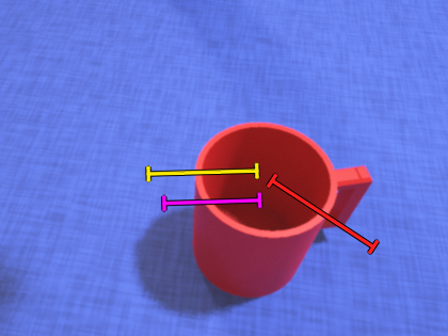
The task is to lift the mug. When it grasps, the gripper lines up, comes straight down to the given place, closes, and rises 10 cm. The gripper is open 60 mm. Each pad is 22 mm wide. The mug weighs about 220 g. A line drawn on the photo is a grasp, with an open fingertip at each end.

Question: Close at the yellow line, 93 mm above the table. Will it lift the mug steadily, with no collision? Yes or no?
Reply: No
